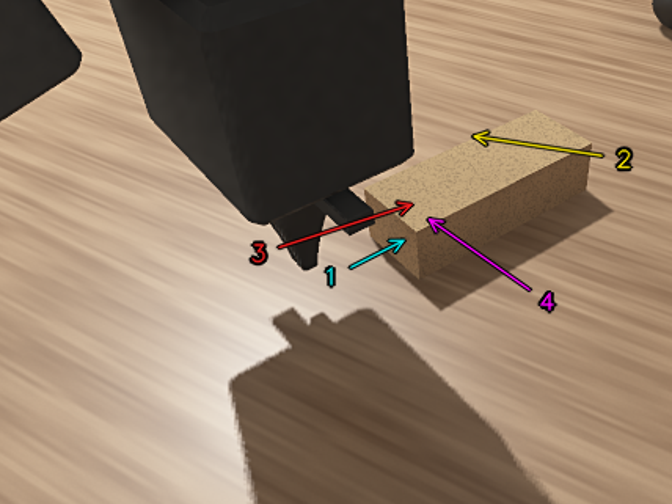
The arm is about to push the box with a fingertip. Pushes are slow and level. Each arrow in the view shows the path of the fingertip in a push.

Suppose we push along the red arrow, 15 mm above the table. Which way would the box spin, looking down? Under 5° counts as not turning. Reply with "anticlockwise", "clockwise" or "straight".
straight

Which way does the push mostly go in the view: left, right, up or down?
right

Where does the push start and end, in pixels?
From (278, 247) to (411, 204)
